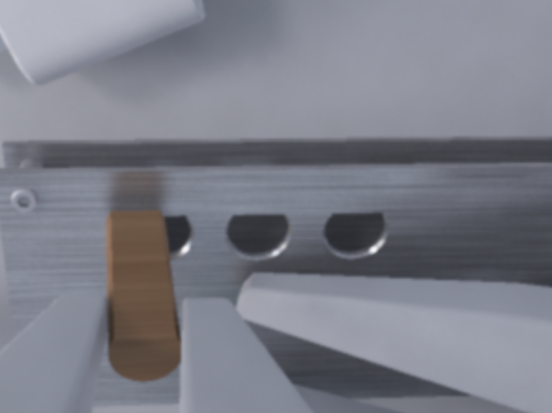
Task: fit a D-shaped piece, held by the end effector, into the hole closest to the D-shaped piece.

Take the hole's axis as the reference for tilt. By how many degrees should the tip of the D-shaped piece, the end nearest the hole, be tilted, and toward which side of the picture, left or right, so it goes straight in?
3° to the right
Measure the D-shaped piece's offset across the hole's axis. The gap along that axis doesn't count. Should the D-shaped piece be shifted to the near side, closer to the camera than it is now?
No
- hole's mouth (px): [159, 234]
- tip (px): [135, 225]
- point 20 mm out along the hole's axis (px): [161, 294]
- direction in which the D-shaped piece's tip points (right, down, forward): [-0.11, -0.54, 0.84]
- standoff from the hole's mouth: 4 mm
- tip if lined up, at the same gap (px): [160, 243]
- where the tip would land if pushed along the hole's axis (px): [135, 215]
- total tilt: 3 degrees
